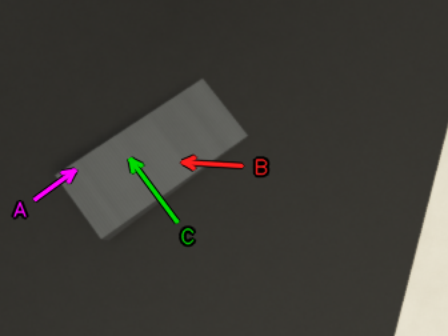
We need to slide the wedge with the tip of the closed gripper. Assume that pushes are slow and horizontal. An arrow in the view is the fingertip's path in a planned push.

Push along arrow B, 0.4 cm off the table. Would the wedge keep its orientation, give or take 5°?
No.
